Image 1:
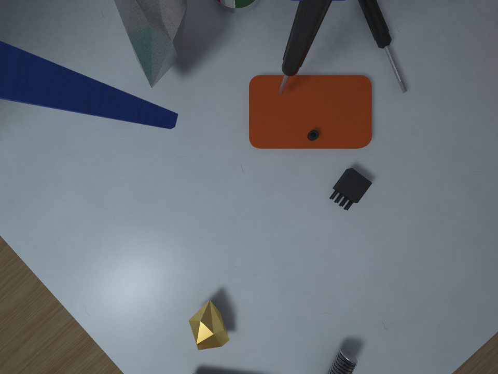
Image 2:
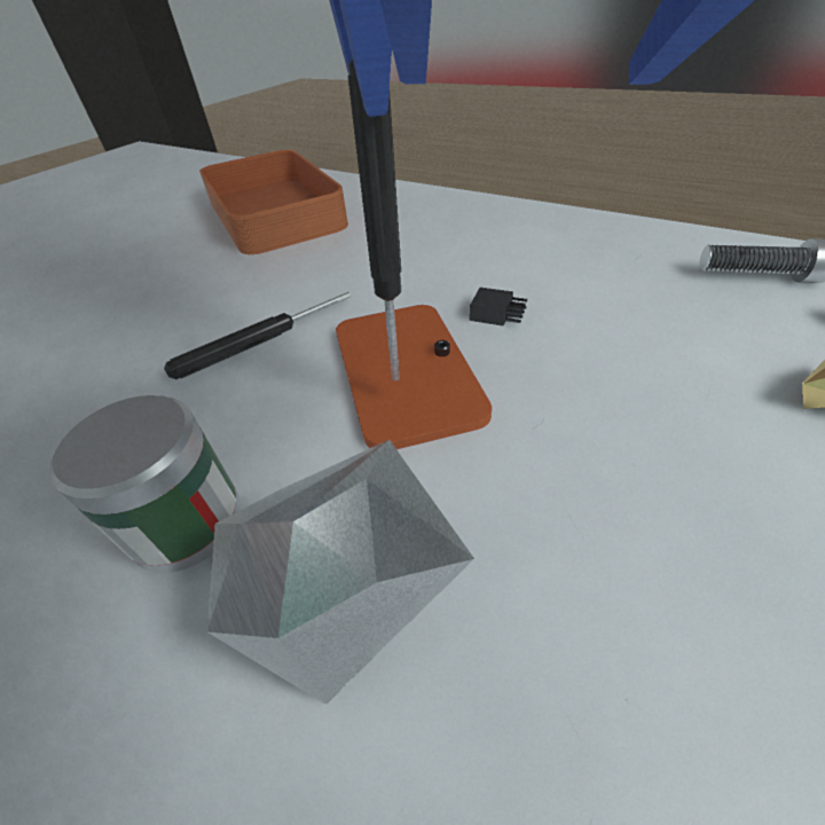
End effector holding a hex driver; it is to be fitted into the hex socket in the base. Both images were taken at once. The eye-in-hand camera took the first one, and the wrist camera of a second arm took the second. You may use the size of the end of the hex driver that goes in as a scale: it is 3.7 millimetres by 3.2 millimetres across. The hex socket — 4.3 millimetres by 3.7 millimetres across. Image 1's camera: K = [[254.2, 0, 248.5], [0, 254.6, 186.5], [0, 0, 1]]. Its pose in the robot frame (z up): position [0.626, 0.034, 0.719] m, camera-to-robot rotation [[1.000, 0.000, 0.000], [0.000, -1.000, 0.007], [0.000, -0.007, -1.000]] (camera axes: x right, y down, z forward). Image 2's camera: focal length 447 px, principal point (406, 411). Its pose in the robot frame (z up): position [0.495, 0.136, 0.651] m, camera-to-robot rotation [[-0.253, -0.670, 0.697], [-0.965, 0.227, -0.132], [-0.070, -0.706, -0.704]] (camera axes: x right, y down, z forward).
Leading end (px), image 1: (280, 93)
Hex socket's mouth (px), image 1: (313, 134)
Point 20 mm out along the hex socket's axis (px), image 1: (320, 129)
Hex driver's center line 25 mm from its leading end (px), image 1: (285, 80)
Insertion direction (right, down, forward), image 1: [0.00, 0.01, 1.00]
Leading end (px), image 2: (395, 379)
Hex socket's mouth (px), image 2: (442, 344)
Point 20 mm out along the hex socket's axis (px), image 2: (441, 311)
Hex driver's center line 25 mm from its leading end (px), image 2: (391, 333)
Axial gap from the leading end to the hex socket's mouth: 0.0080 m
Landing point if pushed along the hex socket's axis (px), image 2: (397, 391)
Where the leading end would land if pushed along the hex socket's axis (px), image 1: (279, 96)

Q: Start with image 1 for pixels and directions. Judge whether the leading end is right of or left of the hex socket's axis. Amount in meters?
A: 0.0286 m left

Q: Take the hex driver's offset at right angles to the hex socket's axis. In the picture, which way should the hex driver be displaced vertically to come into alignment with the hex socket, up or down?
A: Down

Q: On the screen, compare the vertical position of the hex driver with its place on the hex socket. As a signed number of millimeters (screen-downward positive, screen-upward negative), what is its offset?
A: -31.6 mm

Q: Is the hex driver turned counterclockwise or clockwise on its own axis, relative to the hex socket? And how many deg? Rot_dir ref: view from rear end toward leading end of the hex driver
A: Hard to tell from this view: somewhere between 29° clockwise and 23° counterclockwise. A closer look or another angle would help.

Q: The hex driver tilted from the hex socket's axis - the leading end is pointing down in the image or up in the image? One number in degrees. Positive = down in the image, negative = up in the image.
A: -1
